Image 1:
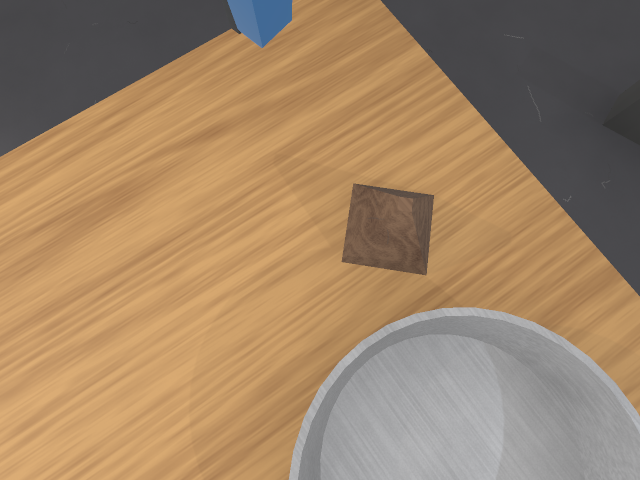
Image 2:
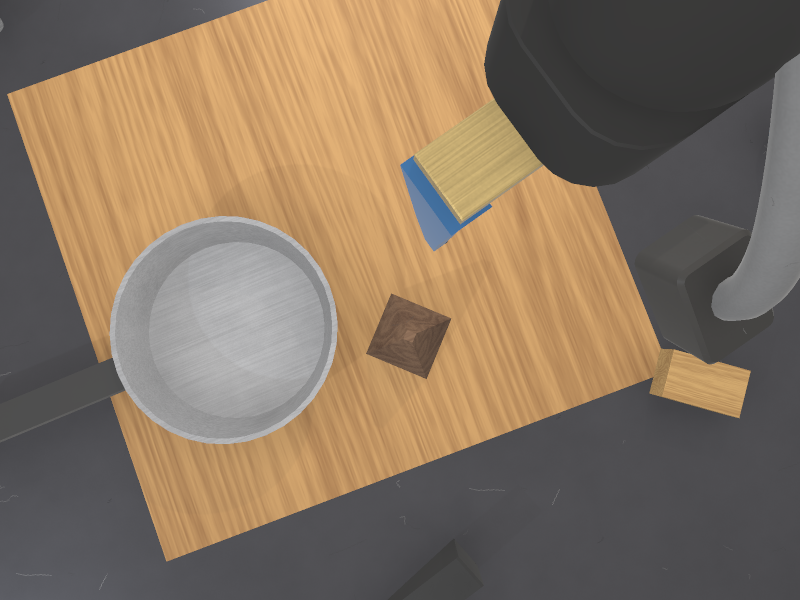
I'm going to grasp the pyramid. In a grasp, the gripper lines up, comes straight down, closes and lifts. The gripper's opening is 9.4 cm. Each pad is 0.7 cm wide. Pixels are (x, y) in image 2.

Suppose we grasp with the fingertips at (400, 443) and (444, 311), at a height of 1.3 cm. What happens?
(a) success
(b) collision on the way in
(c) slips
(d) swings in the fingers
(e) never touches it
c
